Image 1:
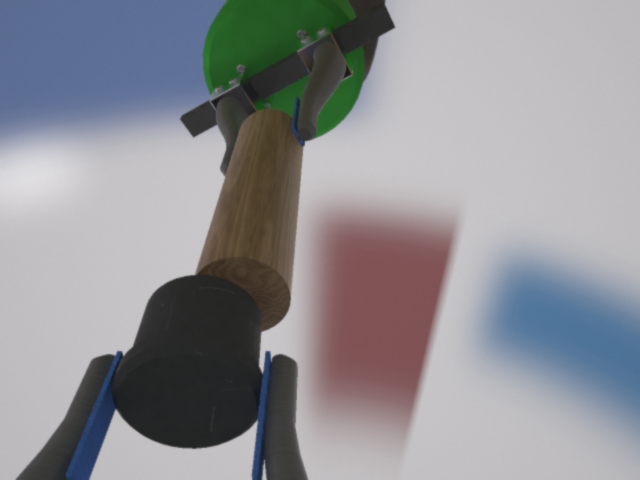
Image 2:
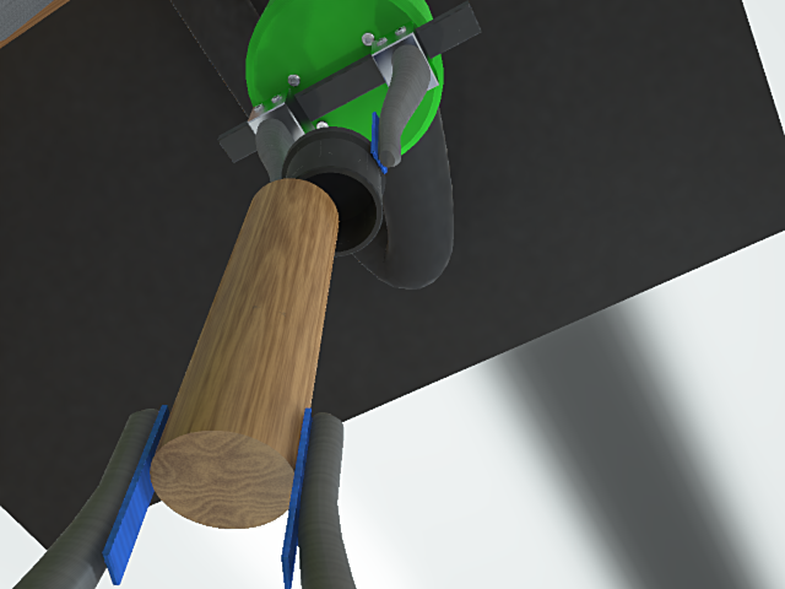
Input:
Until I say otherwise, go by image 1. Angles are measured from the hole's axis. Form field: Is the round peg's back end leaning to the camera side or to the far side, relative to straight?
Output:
The back end leans 2.0° to the camera side.
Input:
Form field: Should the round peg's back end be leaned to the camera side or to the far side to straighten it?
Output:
The back end should be leaned 2.0° to the far side.
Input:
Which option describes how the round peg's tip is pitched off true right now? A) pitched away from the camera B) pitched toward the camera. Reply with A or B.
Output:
A
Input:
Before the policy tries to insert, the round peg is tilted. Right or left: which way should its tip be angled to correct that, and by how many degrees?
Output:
Right, 2.6 degrees
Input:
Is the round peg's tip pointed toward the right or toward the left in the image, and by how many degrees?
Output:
Toward the left, 2.6°
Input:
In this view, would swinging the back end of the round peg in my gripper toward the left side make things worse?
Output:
No
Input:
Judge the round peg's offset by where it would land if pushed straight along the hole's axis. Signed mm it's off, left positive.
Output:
-8.1 mm
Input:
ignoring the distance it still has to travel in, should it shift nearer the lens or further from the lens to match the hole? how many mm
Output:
further from the lens, 6.6 mm
